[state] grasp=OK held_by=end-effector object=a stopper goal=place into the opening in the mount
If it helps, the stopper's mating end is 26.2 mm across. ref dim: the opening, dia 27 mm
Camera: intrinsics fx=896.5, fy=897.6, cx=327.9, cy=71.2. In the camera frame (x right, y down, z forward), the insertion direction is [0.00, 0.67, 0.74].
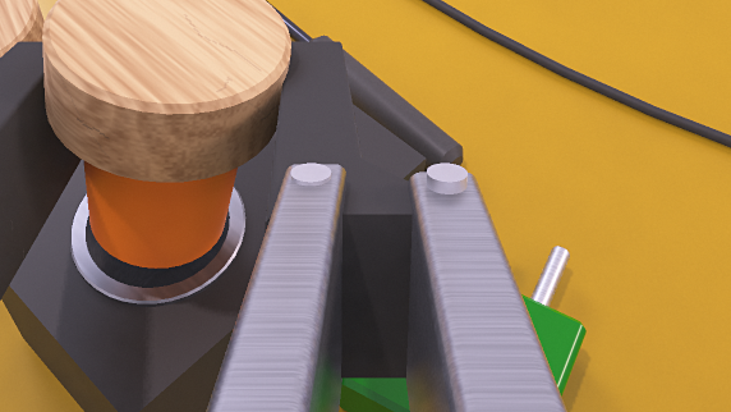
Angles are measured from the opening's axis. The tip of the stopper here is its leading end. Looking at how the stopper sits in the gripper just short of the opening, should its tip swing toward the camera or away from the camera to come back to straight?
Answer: Its tip should swing 6° away from the camera.
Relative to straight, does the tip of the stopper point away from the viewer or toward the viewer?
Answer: toward
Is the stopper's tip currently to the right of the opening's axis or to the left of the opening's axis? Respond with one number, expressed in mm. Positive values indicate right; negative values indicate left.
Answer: 0.4
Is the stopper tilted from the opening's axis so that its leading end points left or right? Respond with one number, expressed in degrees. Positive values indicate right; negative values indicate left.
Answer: -12
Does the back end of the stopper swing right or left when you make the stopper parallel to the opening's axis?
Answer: left
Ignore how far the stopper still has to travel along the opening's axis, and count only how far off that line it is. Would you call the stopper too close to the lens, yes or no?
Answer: Yes
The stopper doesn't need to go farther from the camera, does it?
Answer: Yes, it does.
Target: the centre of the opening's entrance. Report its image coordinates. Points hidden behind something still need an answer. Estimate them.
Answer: (158, 223)
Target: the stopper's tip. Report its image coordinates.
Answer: (158, 215)
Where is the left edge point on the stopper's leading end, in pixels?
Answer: (90, 224)
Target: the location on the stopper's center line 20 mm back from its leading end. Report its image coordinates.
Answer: (163, 132)
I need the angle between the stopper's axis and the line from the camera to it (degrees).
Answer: 42
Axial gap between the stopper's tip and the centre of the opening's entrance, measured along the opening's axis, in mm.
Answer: 9.1 mm
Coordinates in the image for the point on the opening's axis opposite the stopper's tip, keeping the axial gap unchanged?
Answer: (150, 195)
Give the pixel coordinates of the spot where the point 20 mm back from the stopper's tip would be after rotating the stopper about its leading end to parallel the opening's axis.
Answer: (141, 146)
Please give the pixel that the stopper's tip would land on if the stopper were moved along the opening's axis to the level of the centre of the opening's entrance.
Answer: (165, 242)
